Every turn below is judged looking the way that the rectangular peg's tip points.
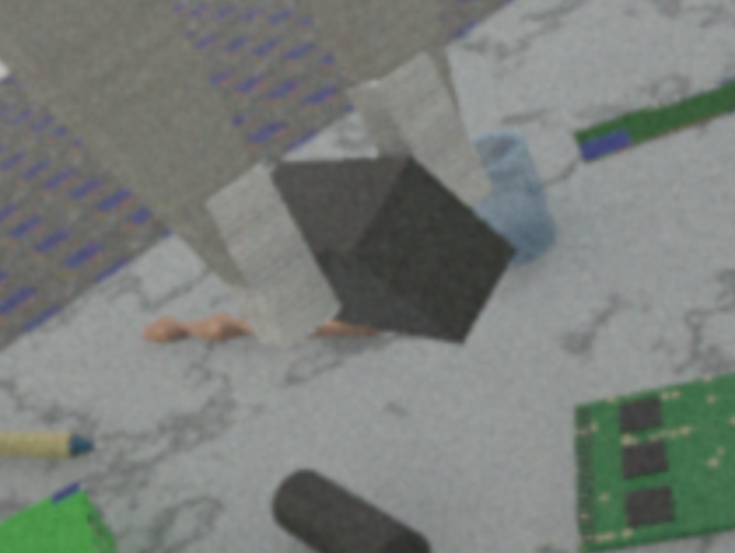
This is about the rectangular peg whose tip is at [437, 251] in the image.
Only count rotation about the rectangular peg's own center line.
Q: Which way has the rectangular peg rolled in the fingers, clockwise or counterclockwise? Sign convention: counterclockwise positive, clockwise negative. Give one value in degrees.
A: -22
